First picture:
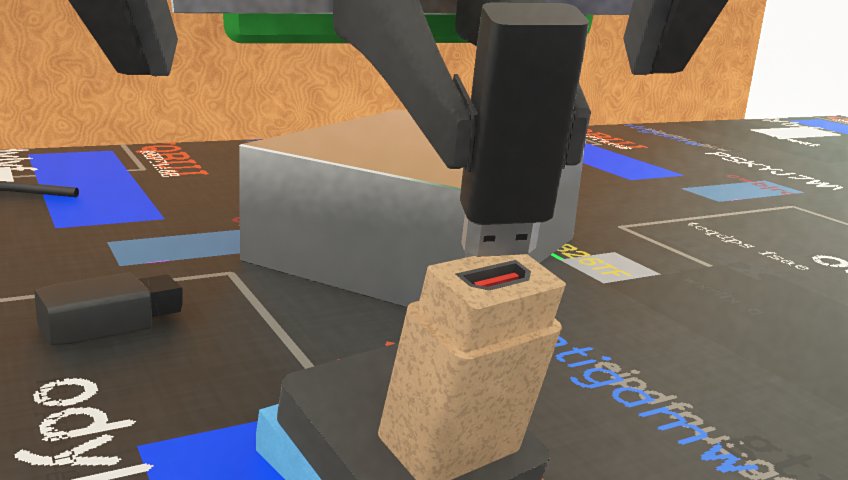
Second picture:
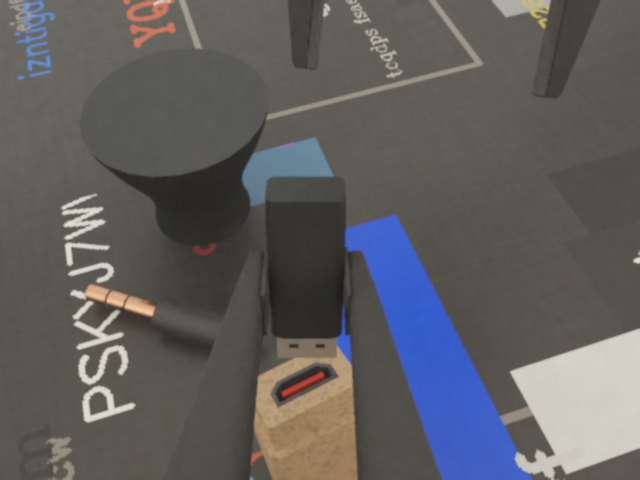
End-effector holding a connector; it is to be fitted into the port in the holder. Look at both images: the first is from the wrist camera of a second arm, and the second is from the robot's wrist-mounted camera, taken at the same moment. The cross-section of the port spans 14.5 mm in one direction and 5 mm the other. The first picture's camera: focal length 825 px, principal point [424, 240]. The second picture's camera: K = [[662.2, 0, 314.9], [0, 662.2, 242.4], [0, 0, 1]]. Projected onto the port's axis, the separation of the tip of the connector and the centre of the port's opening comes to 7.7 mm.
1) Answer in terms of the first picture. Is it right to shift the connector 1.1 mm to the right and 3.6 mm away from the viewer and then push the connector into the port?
No. Tilt the connector's tail end 6 degrees to the right and 8 degrees away from the viewer, pivoting on its tip. Roll it 26 degrees anticlockwise, as seen from its tail end. Then make that move, and guide it straight in.
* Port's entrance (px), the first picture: [497, 275]
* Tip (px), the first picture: [499, 249]
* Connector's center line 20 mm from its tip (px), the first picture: [513, 157]
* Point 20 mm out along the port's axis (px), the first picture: [524, 186]
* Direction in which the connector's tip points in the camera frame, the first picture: [-0.07, 0.82, 0.57]
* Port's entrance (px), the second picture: [302, 381]
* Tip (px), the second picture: [307, 351]
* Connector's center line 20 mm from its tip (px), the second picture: [306, 288]
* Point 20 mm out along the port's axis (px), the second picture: [287, 328]
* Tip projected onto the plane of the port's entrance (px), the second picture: [312, 371]
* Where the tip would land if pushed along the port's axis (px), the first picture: [490, 283]
